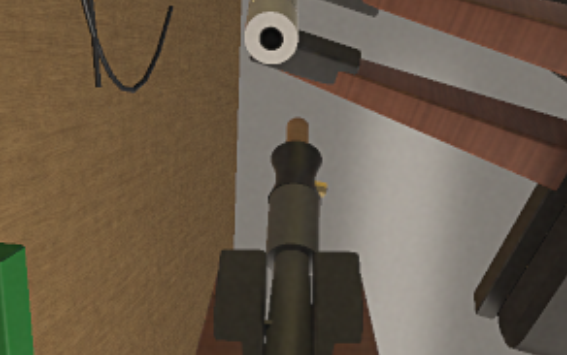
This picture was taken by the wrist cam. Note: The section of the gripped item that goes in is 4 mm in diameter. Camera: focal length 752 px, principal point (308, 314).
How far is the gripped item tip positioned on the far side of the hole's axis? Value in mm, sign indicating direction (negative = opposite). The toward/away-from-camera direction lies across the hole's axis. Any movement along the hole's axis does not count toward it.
6

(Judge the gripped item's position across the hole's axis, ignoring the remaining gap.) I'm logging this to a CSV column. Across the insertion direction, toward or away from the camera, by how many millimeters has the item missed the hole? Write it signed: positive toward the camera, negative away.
-6

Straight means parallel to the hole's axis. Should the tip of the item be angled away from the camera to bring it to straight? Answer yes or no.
yes

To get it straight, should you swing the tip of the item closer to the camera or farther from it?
farther

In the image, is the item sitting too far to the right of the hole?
Yes

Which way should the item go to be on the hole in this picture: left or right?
left
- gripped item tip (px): (297, 125)
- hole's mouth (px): (271, 38)
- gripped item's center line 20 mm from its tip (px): (294, 207)
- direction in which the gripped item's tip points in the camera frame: [0.02, -0.82, 0.57]
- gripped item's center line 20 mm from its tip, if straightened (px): (297, 187)
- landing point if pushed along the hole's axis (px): (298, 67)
